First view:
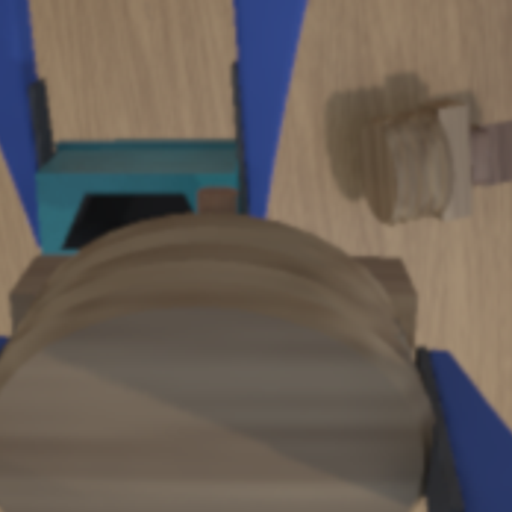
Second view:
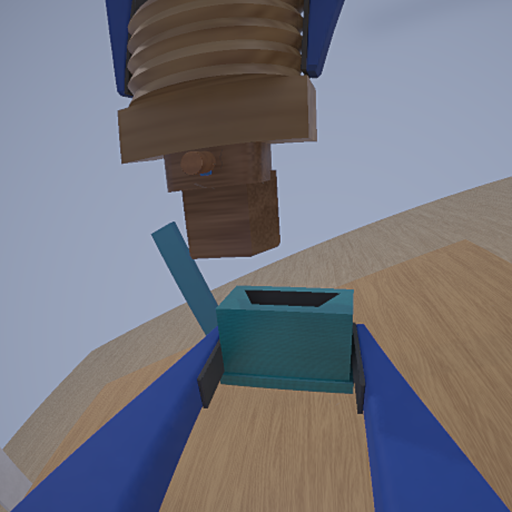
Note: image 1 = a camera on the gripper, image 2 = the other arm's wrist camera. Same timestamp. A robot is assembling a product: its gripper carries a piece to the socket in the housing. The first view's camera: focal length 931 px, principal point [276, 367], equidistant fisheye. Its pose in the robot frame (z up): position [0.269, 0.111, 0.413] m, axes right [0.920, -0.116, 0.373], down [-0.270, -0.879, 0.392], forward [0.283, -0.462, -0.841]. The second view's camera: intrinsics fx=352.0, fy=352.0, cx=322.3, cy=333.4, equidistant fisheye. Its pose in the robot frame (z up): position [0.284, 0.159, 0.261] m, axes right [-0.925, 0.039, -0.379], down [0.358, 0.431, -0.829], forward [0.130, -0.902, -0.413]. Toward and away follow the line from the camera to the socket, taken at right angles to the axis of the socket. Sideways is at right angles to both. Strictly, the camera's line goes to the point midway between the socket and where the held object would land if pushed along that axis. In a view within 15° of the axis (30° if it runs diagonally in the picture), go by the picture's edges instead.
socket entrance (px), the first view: [135, 221]
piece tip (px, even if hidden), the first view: [224, 249]
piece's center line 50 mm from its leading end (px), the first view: [212, 355]
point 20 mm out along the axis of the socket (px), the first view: [118, 252]
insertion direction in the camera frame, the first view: [0.02, -0.44, 0.90]
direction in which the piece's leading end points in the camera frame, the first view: [-0.02, -0.42, 0.91]
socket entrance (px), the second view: [288, 298]
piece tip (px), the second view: [227, 252]
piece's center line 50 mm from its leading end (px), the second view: [215, 96]
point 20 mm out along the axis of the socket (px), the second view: [286, 236]
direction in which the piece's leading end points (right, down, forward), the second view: [0.03, 0.88, 0.47]
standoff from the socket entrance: 14.6 mm
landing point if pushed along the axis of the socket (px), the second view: [230, 295]
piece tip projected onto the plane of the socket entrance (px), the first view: [229, 226]

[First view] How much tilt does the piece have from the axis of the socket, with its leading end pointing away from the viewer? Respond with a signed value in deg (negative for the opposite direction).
2

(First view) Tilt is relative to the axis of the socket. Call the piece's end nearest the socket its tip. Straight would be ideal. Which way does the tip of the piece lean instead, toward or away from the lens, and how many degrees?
Away from the lens, 2°

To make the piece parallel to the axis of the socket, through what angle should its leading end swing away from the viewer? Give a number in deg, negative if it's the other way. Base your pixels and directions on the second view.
0
